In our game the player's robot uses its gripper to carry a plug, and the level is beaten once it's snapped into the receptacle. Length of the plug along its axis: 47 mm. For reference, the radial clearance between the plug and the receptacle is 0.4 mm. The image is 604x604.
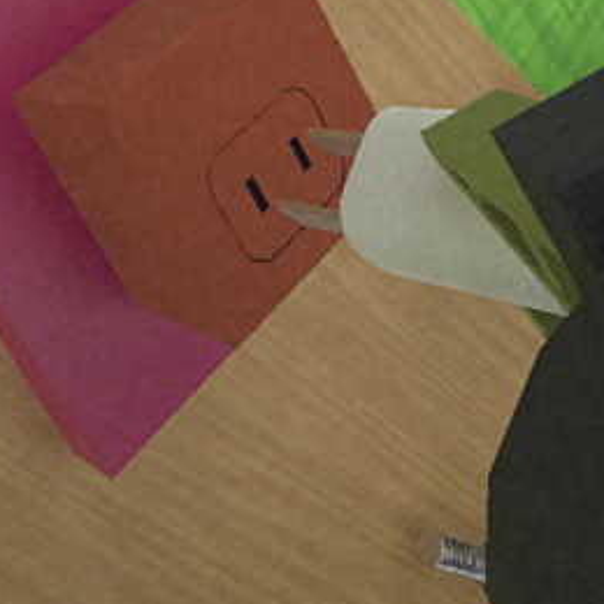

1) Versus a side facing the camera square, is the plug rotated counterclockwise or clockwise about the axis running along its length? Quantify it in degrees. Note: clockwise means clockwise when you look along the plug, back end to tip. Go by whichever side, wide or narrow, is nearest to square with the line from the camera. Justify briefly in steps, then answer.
Across its tip, its midline runs from (287, 216) to (318, 136)
Square to the camera, that would run from (298, 220) to (307, 131)
So it's rolled about 21° clockwise
Answer: clockwise, 21°
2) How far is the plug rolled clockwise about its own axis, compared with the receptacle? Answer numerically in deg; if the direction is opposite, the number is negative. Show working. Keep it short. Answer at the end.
Across its tip, its midline runs from (287, 216) to (318, 136)
Matched to the receptacle, that would run from (275, 203) to (329, 149)
So it's rolled about 26° counterclockwise
Answer: -26
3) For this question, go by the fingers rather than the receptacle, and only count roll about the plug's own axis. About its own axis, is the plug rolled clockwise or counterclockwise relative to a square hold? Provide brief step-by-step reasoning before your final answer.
Across its tip, its midline runs from (287, 216) to (318, 136)
Square in the fingers, that would run from (277, 205) to (328, 147)
So it's rolled about 22° counterclockwise
Answer: counterclockwise
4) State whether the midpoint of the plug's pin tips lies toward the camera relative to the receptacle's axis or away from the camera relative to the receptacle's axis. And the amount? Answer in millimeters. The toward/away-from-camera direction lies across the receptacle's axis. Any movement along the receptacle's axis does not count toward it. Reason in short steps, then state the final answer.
Tip at (303, 175), receptacle at (279, 173)
Gap along the axis ≈ 21.0 mm
Pushed straight in, it lands at (220, 163)
Its miss has a component of 59.1 px toward the camera
Scale that way ≈ 4.28 px/mm
Offset = 59.1 / 4.28 = 13.8 mm
Answer: toward, 13.8 mm
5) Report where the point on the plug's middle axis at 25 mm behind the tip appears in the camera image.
(432, 194)
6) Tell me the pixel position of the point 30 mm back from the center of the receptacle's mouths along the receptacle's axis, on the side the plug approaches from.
(408, 193)
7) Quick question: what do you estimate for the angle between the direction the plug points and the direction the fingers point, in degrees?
33°
